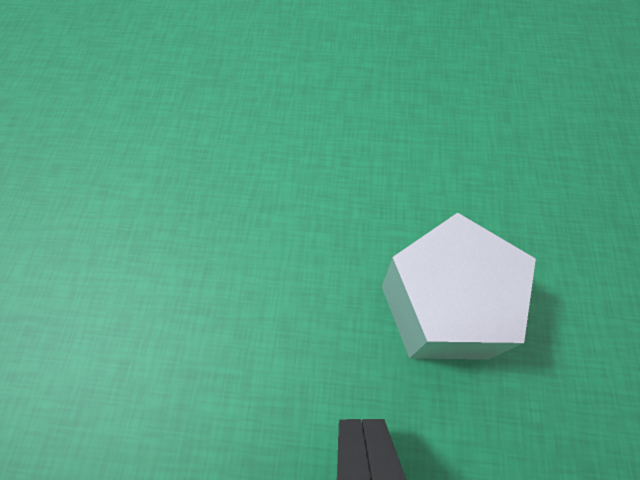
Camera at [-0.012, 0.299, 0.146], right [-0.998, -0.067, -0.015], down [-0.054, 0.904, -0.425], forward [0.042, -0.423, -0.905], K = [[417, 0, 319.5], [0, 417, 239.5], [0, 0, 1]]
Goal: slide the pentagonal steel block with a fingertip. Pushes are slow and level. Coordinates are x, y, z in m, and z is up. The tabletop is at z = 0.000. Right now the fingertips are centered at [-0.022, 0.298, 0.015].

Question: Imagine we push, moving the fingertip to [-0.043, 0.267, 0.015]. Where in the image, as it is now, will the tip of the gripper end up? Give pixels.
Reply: [430, 330]

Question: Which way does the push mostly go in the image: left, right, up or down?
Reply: up

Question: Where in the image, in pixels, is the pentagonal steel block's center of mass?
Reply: [453, 294]

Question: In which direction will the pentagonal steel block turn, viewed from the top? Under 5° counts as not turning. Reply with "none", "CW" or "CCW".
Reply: none

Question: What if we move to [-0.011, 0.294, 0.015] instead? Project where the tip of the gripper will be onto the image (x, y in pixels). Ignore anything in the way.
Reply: [322, 414]

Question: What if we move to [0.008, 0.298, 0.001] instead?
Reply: [265, 428]

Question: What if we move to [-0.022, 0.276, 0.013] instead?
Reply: [364, 355]

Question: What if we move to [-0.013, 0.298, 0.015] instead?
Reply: [329, 432]

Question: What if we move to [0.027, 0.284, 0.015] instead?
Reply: [202, 370]
